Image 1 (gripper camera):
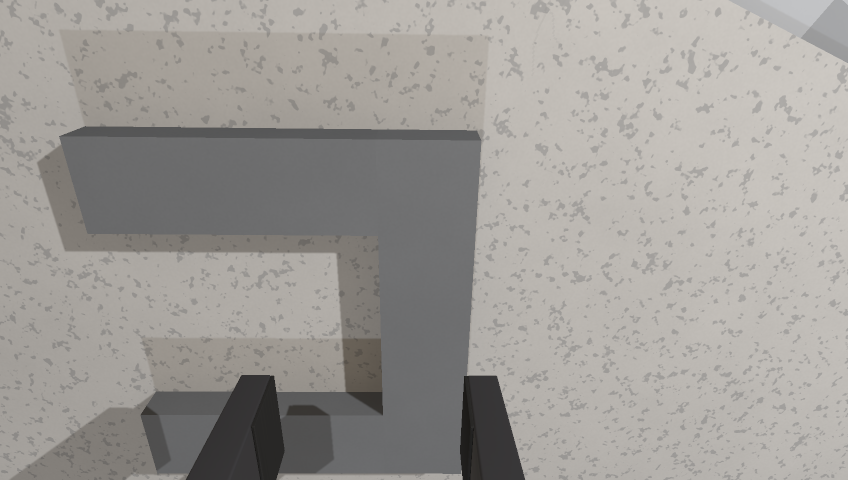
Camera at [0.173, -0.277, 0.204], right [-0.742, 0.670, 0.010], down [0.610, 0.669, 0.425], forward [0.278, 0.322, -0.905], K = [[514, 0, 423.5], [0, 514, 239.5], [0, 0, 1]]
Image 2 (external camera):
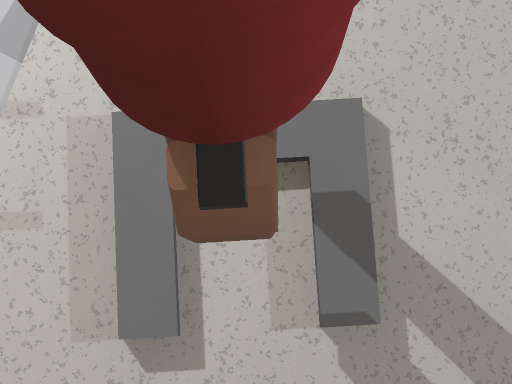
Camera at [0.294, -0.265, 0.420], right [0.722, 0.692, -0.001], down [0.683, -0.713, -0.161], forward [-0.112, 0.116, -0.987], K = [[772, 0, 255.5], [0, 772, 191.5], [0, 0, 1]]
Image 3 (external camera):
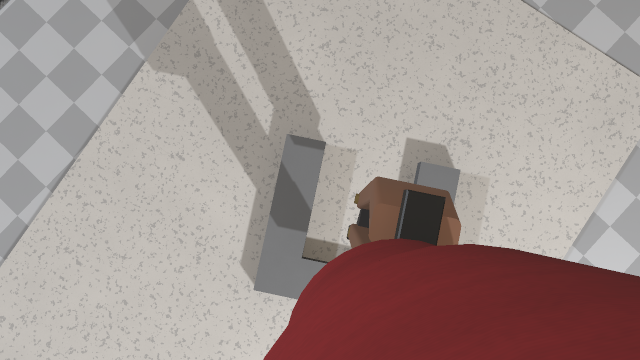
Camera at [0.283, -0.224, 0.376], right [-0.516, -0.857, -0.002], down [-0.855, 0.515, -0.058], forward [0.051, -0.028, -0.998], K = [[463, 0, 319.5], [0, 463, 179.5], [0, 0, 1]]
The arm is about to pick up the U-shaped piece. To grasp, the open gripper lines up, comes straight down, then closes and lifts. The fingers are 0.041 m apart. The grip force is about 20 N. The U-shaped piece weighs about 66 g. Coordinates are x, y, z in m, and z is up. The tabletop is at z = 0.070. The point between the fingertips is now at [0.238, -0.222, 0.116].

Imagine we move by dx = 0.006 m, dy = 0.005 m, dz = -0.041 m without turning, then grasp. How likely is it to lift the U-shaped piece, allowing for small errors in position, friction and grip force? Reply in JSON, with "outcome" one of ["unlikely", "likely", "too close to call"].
{"outcome": "unlikely"}
